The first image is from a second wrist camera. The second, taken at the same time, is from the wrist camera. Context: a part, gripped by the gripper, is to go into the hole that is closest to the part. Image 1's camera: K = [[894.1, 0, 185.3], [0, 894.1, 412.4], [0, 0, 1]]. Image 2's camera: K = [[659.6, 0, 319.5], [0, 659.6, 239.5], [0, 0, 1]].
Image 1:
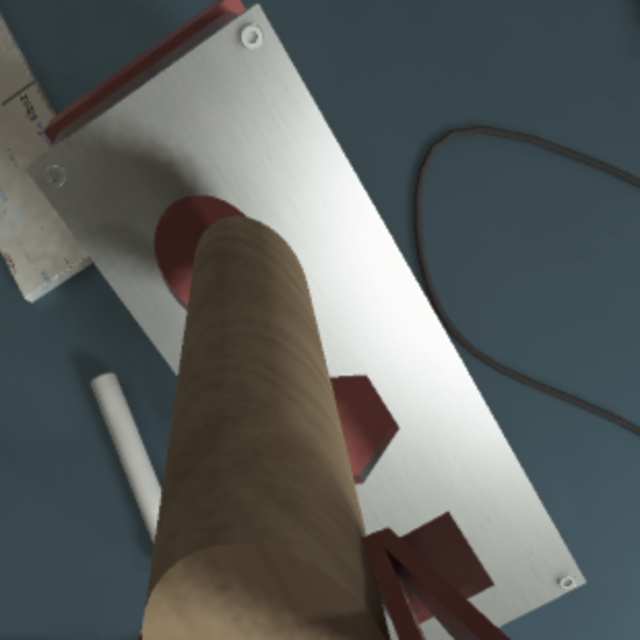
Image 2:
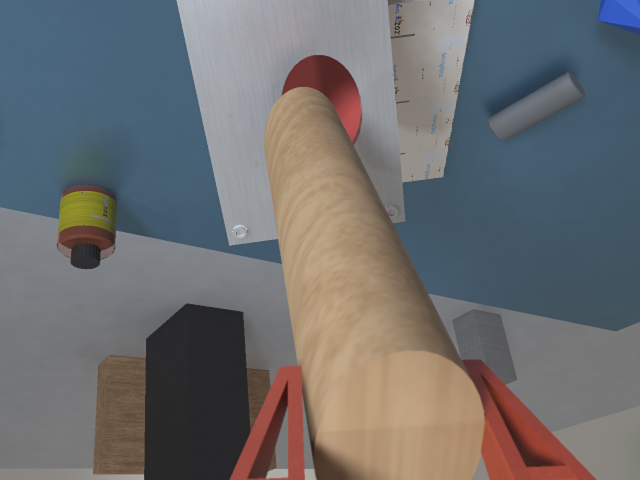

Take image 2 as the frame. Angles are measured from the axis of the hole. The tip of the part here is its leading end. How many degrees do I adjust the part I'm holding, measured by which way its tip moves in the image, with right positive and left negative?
5°
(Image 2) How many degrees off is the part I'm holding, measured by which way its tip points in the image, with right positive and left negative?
-5°
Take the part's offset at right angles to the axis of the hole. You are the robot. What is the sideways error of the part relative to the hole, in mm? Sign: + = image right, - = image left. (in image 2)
-7.6 mm
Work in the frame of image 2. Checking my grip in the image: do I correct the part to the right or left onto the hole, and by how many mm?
Right, 7.6 mm
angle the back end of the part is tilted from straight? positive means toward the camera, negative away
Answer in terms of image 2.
-3°
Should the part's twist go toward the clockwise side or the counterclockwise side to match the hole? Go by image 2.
counterclockwise
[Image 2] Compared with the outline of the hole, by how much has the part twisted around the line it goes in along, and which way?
Clockwise, 7°.
